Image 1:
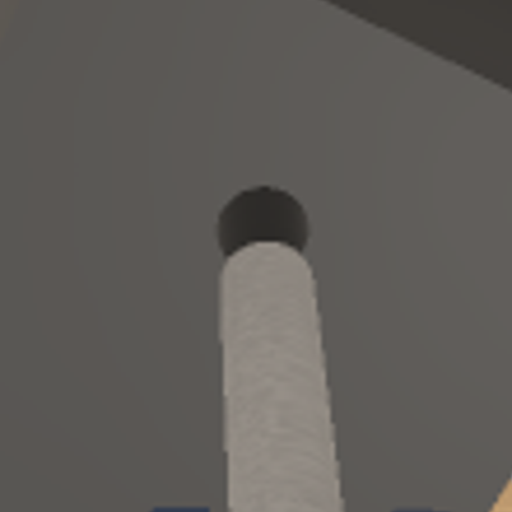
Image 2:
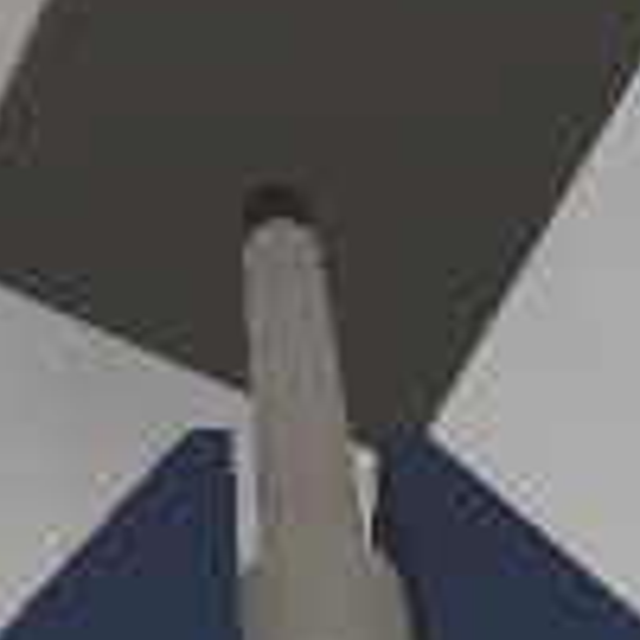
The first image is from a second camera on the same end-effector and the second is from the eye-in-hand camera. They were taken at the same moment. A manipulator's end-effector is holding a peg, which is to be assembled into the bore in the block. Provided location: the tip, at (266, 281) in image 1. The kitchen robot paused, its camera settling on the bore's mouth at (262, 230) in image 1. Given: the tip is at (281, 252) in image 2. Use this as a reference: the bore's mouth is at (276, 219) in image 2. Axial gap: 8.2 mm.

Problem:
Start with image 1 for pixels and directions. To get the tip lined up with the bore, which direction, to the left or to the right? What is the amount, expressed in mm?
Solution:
0 mm
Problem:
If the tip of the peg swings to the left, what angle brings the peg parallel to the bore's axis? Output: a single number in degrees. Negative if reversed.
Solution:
0
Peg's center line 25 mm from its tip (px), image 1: (282, 475)
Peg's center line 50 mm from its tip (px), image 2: (314, 565)
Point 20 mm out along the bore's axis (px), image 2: (286, 307)
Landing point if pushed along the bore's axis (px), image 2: (277, 219)
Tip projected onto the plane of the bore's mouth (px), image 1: (262, 230)
